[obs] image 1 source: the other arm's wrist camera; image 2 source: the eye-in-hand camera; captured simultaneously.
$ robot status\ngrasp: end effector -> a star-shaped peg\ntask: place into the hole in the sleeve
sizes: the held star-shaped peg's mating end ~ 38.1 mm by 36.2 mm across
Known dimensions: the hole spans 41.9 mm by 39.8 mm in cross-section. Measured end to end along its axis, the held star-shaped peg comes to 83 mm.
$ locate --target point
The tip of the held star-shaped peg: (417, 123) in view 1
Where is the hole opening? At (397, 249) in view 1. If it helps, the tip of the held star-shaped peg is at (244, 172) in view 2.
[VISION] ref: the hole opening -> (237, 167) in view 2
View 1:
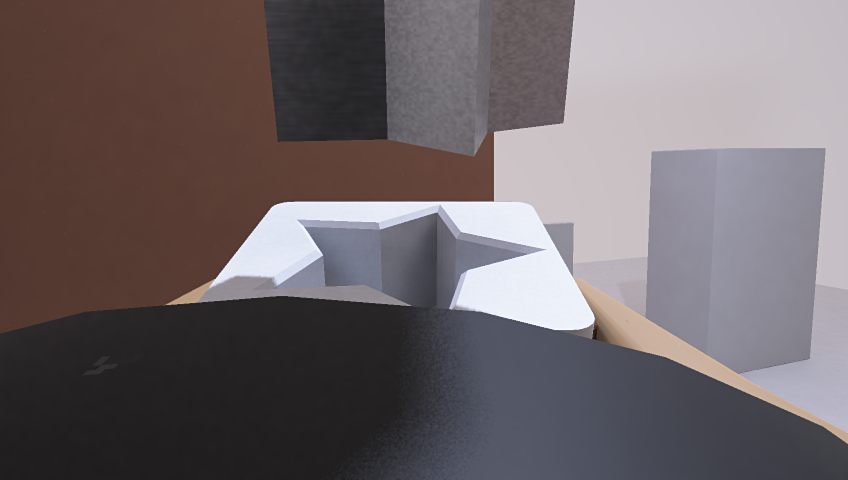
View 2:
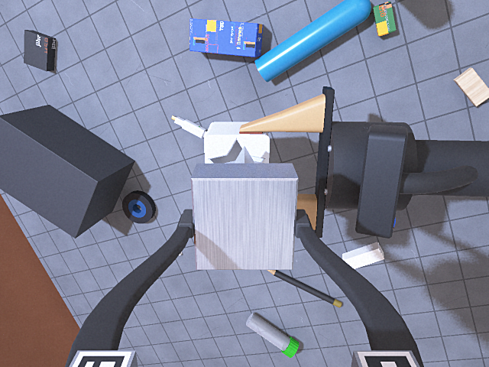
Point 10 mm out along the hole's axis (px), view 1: (396, 189)
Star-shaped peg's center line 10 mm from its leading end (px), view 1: (416, 45)
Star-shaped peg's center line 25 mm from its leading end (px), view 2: (244, 185)
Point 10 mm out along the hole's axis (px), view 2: (236, 172)
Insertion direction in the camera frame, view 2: [0.00, -0.35, 0.94]
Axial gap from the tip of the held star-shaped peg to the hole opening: 21.3 mm
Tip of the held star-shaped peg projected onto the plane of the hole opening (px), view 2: (244, 163)
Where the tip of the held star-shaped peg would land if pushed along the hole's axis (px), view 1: (417, 264)
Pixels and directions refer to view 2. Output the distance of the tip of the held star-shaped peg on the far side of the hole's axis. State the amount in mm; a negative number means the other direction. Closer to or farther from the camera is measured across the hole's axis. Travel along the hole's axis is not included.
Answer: -3.5
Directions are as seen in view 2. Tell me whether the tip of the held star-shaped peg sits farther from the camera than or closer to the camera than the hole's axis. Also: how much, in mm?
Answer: 3.5 mm closer
